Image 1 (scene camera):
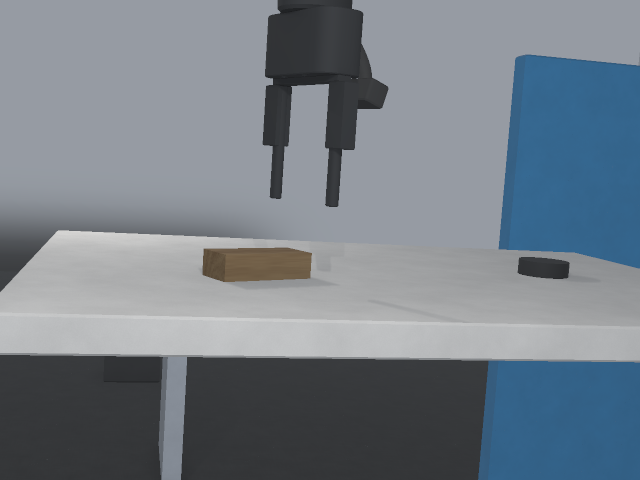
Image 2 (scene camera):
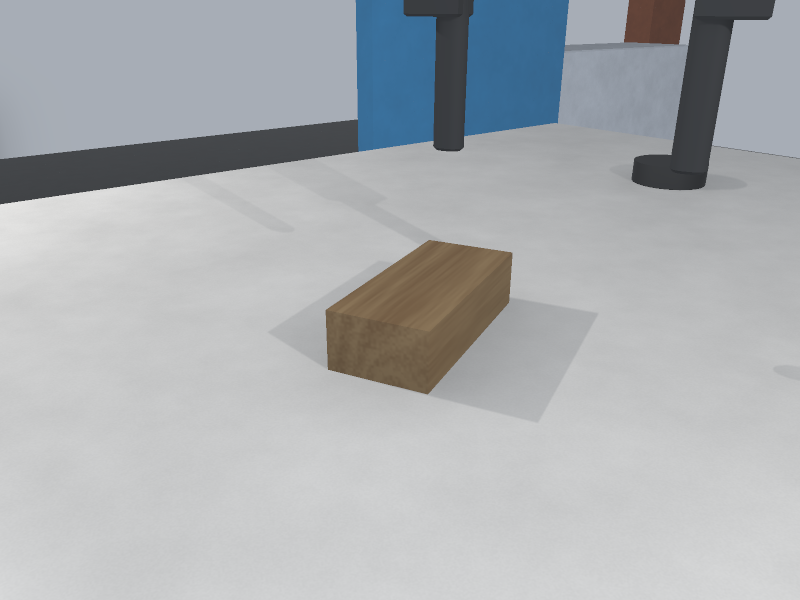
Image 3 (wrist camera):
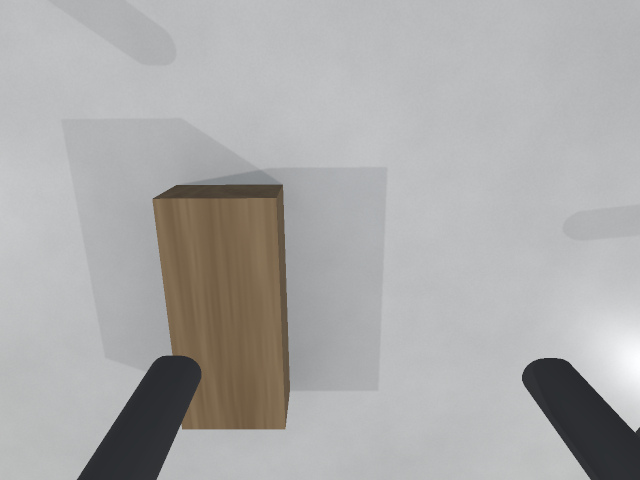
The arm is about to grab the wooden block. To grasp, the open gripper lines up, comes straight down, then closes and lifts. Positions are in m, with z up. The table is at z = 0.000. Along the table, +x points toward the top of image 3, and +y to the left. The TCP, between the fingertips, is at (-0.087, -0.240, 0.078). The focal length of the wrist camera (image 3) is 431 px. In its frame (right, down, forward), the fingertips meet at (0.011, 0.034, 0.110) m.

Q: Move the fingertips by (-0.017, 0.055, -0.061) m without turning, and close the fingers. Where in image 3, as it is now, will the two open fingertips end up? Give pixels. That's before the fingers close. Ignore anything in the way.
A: (112, 314) and (312, 315)

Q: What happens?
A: It's held firmly, and lifts cleanly.
